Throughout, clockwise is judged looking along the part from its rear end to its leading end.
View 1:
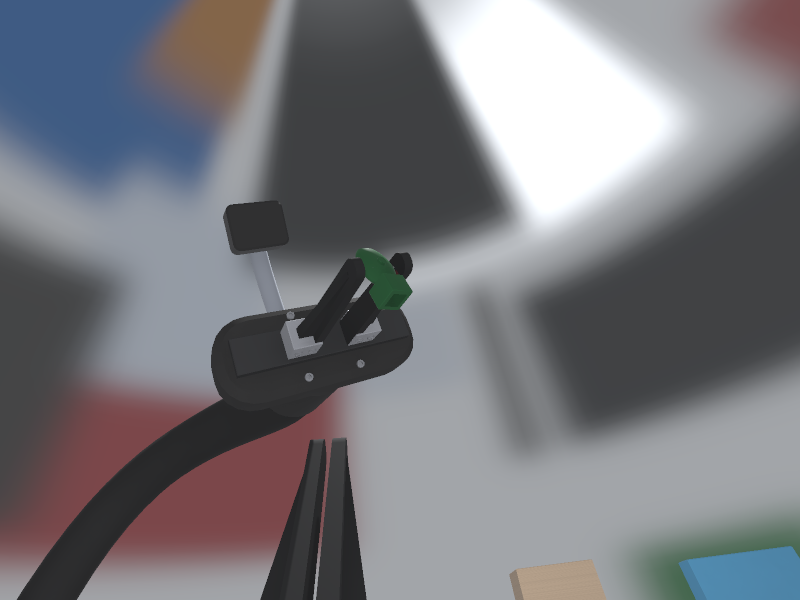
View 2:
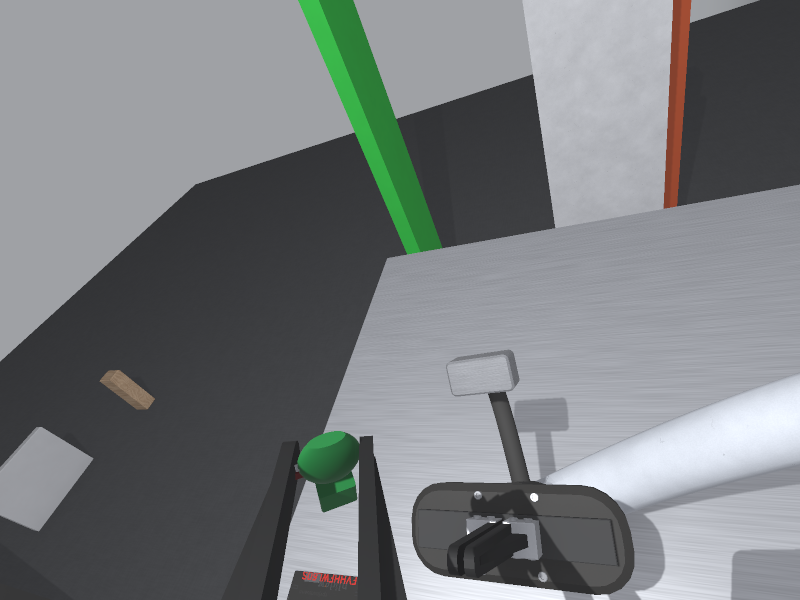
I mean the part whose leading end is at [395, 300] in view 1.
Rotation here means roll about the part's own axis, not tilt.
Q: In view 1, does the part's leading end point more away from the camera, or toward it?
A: Toward
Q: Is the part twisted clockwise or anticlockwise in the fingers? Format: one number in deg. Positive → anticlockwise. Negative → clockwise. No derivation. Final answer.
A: 17
